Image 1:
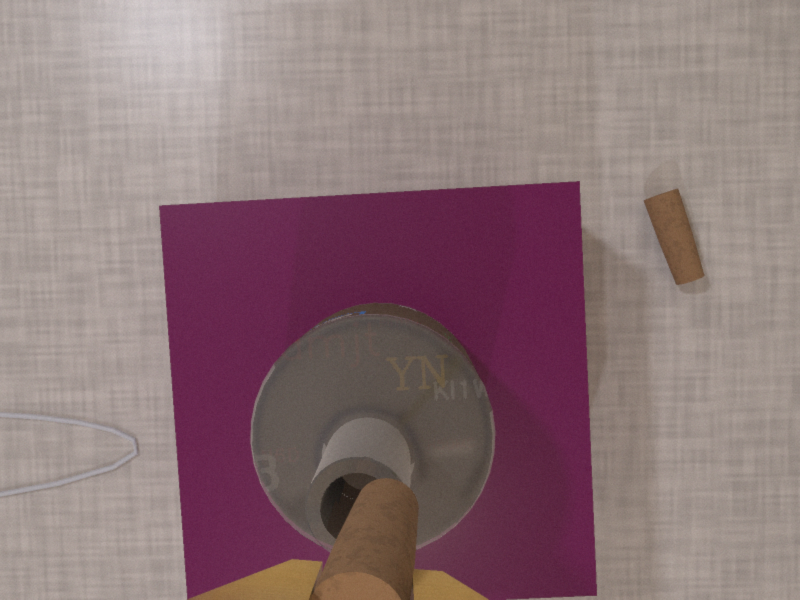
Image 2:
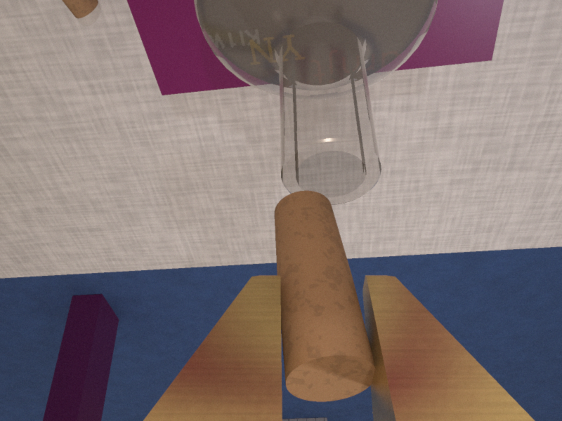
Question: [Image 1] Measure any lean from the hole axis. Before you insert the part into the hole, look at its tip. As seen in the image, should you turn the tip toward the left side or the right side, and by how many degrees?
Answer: The left side, 4 degrees

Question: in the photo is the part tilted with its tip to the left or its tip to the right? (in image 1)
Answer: right

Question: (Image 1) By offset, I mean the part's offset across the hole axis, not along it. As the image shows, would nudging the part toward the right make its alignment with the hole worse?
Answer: Yes

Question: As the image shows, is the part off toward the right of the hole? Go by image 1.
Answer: Yes

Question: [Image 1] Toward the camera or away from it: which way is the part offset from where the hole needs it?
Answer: Toward

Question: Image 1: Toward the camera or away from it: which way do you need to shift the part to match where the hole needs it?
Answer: Away

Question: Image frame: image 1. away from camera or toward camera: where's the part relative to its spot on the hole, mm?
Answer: toward camera, 3 mm

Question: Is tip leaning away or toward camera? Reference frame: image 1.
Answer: toward

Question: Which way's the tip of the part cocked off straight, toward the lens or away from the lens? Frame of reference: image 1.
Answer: Toward

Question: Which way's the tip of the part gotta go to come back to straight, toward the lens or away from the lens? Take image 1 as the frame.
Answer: Away
